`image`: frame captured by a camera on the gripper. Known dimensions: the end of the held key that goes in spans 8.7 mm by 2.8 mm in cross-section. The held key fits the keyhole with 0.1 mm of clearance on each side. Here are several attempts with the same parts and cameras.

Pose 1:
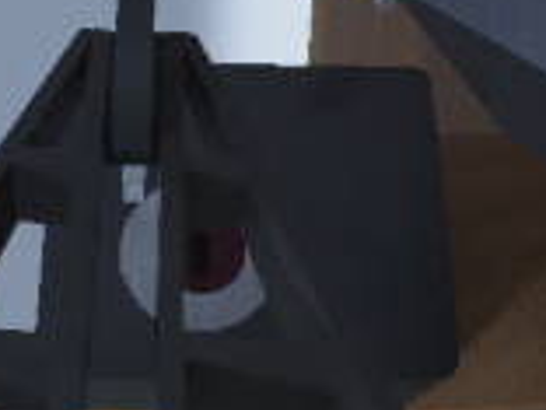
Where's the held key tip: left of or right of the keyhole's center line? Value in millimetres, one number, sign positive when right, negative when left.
-11.2
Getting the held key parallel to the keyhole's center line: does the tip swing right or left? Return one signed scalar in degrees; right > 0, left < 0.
0
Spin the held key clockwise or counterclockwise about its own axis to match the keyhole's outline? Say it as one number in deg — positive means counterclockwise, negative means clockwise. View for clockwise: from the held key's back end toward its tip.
0
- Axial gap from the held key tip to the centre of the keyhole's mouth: 24.0 mm

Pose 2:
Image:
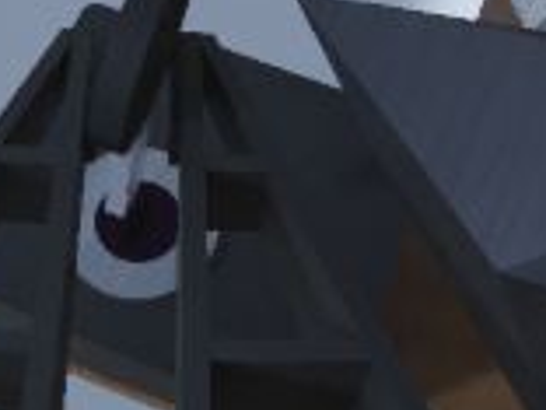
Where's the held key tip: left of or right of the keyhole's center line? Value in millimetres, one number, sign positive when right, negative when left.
-2.8
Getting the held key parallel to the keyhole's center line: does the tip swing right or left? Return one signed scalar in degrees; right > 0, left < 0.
5
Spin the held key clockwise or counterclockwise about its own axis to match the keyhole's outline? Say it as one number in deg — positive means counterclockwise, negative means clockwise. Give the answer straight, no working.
-2
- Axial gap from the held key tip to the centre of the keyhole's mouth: 24.1 mm

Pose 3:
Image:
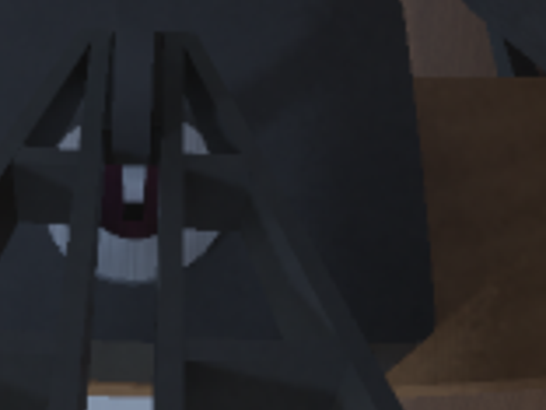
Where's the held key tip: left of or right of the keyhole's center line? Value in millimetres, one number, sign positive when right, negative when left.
-0.1
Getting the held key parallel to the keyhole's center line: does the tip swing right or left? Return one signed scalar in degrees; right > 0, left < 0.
0
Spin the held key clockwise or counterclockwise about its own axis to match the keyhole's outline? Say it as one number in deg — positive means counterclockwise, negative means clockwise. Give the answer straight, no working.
0
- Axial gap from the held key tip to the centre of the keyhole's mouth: 0.2 mm

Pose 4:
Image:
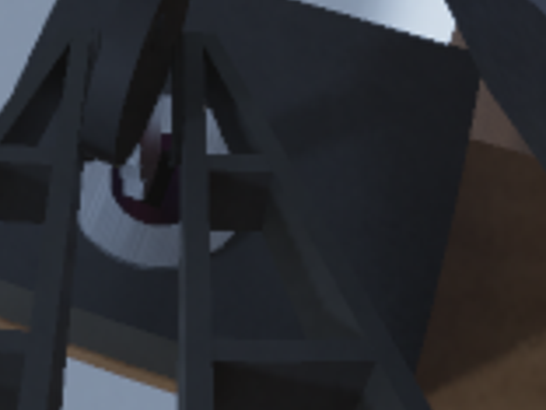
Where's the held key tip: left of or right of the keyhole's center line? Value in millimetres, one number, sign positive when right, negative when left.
-3.0
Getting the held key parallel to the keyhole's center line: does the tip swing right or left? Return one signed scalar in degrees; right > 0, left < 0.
0
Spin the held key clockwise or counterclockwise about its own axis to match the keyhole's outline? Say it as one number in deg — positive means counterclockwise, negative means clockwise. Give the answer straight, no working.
2
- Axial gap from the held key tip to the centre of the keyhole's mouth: 0.6 mm

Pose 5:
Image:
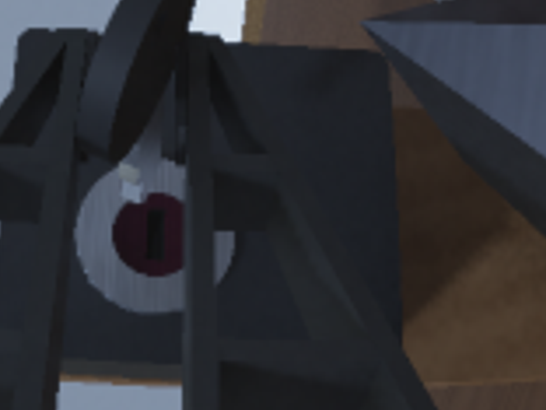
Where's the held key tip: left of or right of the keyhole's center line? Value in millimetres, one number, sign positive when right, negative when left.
-4.8
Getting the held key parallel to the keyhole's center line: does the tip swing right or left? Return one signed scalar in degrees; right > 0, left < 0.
-4
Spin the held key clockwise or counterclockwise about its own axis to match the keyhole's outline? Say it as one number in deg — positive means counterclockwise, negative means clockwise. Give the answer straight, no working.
23
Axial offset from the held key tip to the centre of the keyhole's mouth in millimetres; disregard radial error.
Unclear when looking along the axis: probably 15 to 33 mm. A side view would settle it.
